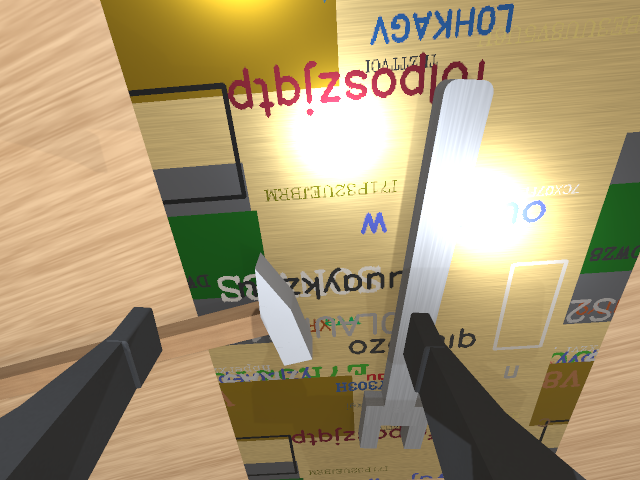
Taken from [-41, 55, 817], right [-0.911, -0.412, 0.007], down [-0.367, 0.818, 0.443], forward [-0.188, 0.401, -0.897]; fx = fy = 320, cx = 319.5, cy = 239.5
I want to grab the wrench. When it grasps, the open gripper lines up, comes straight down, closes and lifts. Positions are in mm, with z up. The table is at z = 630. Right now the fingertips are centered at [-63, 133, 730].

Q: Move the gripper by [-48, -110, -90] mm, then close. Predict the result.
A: It swings in the fingers, since they grip too far from its center of mass.

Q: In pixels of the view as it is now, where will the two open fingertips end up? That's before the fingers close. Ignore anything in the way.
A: [383, 76] and [558, 82]
